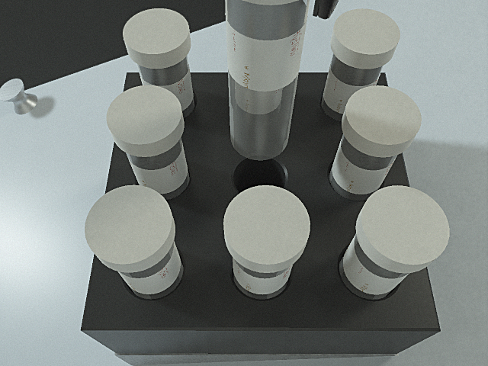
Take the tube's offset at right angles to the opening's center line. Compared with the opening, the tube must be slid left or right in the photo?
Right

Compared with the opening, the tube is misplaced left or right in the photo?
Left
